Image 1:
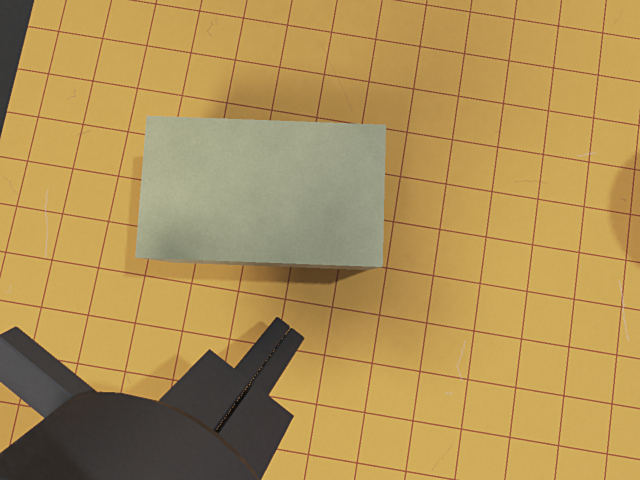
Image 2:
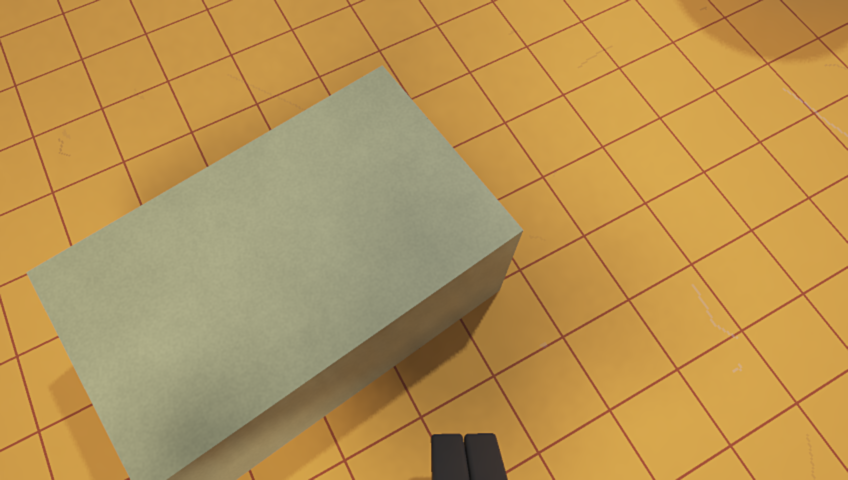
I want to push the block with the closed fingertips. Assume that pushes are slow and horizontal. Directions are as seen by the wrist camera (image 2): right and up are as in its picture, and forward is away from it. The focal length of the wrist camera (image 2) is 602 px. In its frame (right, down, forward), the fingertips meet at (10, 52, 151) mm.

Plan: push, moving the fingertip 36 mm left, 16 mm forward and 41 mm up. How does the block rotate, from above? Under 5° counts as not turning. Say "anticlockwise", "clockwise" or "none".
anticlockwise

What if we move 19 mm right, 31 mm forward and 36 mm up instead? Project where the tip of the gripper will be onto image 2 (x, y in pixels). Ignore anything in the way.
(519, 295)

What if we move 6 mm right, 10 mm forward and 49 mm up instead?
(483, 254)

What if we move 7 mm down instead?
(463, 476)

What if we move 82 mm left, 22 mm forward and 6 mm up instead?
(171, 401)

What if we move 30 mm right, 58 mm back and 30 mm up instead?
(685, 387)
